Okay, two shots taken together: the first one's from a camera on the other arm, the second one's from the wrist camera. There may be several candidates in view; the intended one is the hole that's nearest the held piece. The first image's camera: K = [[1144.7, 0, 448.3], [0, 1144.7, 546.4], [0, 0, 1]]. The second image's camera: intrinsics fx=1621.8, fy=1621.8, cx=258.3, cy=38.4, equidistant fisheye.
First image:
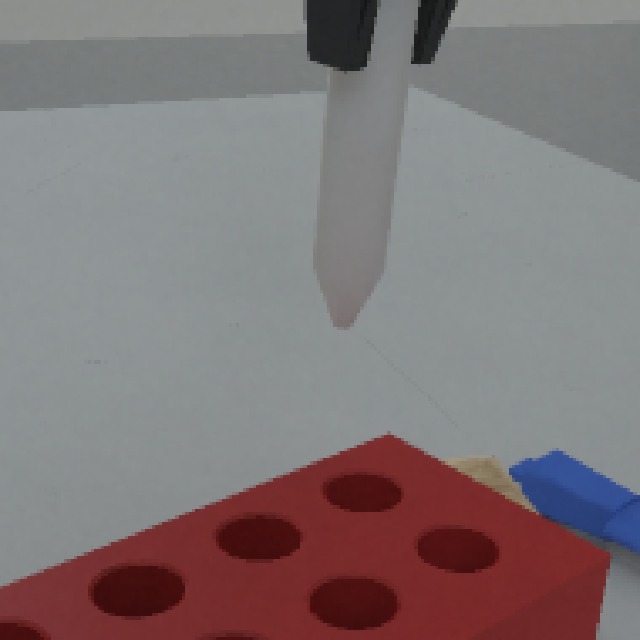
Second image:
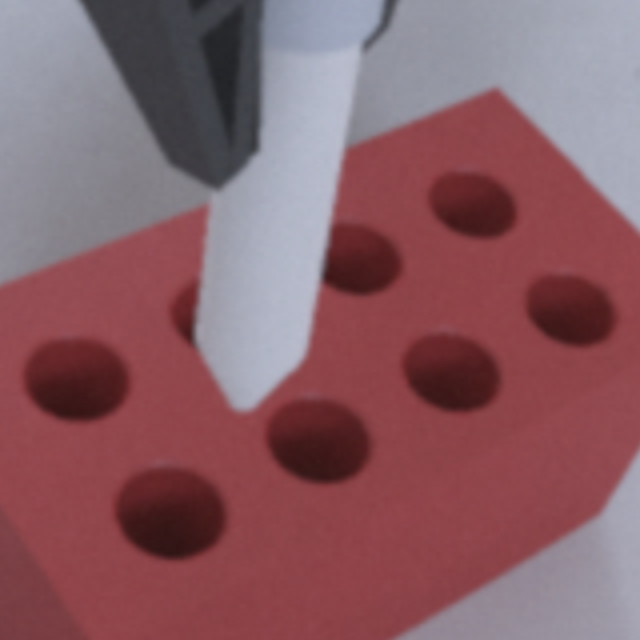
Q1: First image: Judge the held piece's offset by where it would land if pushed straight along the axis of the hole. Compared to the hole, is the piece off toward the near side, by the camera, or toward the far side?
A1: Toward the far side, 3 mm.
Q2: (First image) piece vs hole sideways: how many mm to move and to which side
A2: 5 mm, right
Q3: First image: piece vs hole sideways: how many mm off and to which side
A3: 5 mm, left
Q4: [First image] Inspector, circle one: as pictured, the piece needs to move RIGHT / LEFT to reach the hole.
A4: Right
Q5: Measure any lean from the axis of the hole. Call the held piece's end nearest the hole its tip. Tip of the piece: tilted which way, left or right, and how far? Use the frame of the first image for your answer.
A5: 4° to the left
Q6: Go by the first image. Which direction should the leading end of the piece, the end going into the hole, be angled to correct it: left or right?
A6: right
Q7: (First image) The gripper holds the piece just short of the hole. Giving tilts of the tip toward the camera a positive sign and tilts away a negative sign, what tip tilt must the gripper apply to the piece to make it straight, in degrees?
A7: +3°
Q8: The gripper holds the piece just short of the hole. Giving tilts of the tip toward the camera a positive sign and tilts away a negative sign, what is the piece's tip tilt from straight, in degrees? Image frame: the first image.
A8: -3°
